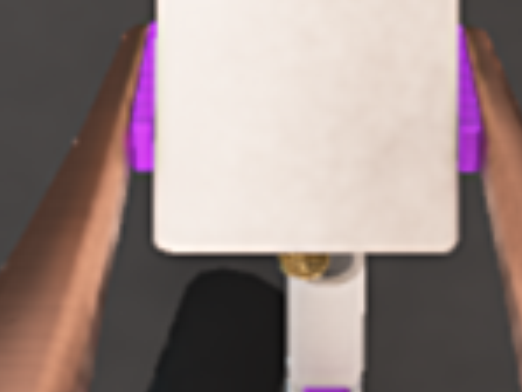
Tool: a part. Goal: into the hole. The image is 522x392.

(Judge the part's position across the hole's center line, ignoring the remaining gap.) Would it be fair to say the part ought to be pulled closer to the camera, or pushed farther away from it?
pushed
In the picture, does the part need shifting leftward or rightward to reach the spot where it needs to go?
It needs shifting rightward.
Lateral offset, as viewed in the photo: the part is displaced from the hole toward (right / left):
Left
